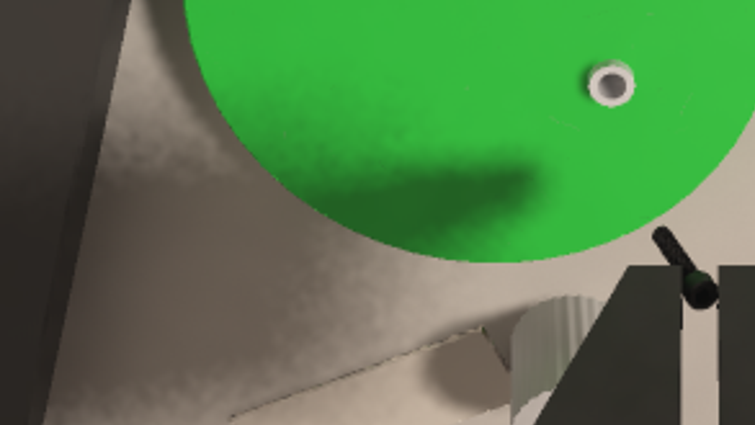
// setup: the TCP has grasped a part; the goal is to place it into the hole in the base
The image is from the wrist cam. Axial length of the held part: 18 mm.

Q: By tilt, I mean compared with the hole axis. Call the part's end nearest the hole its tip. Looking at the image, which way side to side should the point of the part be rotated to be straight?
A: Right
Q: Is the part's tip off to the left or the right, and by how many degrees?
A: The left, 13.4°
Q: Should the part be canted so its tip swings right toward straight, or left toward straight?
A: Right
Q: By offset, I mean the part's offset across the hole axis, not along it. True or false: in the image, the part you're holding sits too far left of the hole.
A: False
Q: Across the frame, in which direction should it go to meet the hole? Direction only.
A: left
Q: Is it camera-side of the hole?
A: No.
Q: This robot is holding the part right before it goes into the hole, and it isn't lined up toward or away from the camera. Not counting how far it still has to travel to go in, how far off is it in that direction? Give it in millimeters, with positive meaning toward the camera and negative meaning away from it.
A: -13 mm
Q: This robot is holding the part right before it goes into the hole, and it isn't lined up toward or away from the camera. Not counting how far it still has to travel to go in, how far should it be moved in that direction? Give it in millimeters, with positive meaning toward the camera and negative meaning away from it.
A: +13 mm
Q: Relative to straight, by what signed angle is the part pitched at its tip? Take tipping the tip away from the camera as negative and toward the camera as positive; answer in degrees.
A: -4.5°
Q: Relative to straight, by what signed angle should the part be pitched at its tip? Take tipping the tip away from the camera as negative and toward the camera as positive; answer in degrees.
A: +4.5°
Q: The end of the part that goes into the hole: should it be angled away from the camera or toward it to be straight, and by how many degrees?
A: Toward the camera, 4.5°
